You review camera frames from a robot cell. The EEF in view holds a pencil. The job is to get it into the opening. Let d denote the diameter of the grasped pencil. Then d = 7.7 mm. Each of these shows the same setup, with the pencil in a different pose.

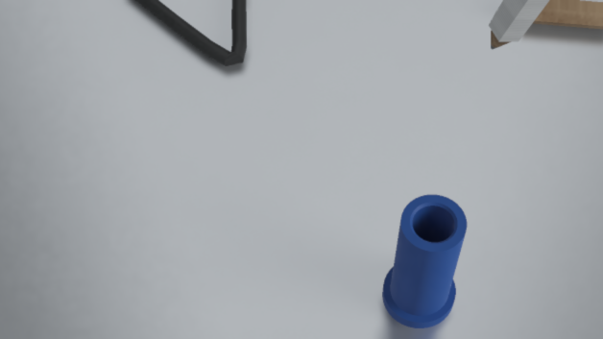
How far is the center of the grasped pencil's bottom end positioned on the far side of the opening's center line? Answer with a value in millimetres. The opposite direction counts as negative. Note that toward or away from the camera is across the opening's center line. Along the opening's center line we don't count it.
13
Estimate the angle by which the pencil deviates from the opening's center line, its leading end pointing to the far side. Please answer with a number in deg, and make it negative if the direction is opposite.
15
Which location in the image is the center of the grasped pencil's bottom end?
(492, 47)

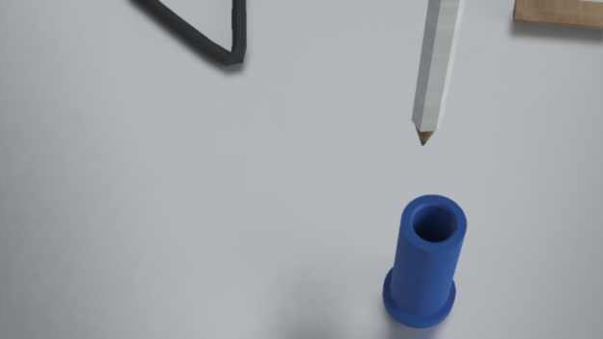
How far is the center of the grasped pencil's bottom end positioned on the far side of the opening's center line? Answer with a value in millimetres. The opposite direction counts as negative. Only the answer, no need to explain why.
21
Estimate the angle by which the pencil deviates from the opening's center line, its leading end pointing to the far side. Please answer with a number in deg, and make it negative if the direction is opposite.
0
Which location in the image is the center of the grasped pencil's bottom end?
(422, 144)
